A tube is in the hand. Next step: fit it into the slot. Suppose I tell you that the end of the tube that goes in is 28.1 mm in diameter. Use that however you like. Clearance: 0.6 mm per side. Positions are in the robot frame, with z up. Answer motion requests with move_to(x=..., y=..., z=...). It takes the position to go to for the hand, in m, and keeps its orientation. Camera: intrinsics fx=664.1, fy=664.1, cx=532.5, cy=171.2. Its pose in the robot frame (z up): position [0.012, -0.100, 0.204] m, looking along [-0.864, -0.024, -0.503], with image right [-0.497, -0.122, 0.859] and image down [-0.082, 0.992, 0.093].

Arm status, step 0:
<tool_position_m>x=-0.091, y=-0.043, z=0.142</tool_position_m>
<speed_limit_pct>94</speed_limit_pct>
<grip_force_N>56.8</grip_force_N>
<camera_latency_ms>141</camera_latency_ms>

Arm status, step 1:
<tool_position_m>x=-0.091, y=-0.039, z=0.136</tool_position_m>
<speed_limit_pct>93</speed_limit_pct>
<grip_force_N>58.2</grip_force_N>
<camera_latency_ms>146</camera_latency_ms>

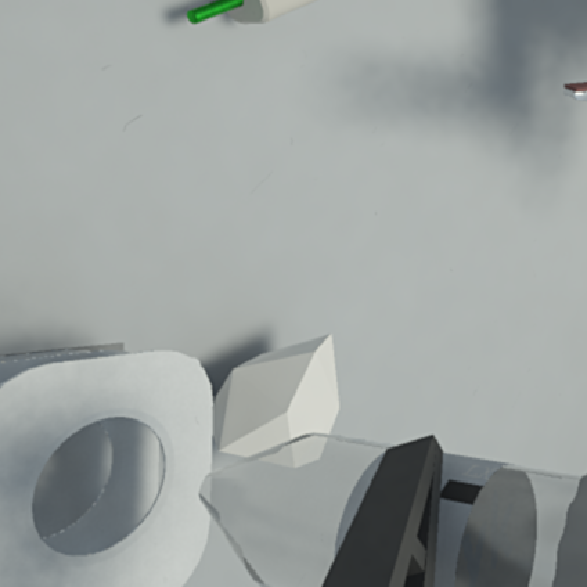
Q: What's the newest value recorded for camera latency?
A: 146 ms
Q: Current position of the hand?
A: x=-0.091, y=-0.039, z=0.136
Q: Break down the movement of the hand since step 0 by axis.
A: x=0.000, y=0.004, z=-0.006
